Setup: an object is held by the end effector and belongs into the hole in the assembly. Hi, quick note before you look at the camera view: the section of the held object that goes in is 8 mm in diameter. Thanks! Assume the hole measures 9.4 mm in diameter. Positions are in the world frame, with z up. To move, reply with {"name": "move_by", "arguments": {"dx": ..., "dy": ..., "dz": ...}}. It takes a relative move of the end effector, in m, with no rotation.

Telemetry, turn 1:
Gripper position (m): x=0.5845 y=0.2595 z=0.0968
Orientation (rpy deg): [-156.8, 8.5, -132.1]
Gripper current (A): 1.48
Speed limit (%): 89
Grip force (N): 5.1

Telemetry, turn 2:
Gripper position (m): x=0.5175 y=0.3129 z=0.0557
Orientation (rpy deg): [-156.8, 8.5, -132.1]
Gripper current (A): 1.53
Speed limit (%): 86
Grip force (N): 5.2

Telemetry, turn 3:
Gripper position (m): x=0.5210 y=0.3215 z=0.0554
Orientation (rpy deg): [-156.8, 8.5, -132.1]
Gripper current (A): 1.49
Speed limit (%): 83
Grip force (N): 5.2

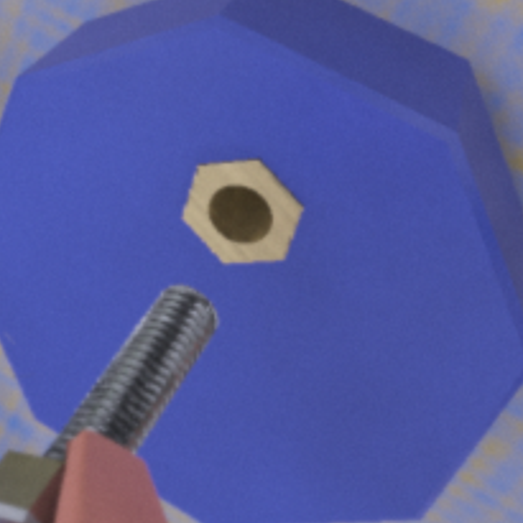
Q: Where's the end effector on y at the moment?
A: 0.3215
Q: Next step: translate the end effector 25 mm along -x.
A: {"name": "move_by", "arguments": {"dx": -0.0250, "dy": 0.0000, "dz": 0.0000}}
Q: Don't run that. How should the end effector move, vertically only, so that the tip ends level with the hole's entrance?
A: {"name": "move_by", "arguments": {"dx": 0.0000, "dy": 0.0000, "dz": -0.0249}}
